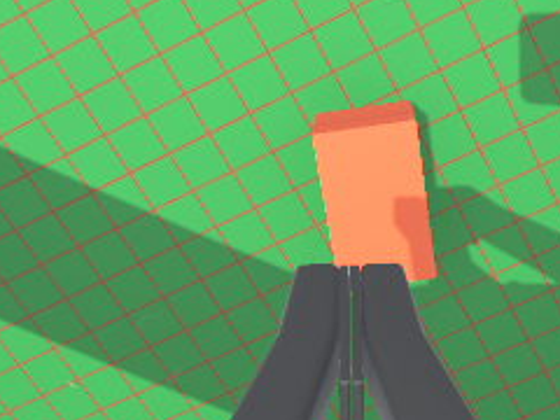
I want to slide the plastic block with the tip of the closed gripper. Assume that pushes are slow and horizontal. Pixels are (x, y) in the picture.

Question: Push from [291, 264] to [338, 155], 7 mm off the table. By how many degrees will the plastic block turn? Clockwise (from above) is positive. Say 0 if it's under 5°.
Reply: 13
